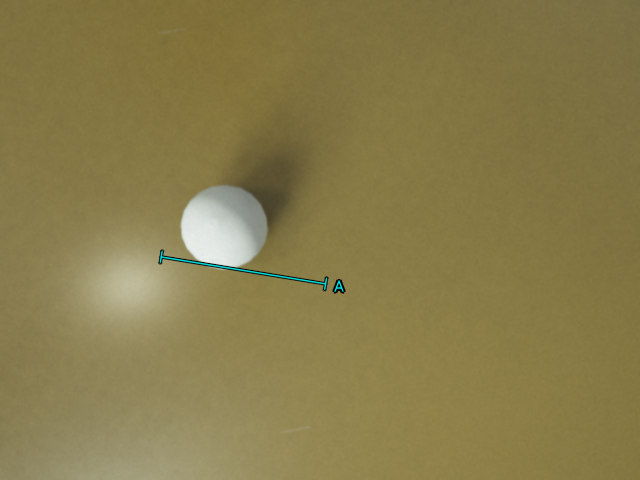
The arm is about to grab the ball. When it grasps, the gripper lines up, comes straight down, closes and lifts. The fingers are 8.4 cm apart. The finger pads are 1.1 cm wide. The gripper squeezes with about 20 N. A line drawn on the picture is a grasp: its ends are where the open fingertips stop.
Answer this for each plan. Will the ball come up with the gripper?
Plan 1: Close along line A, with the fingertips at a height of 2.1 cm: No.
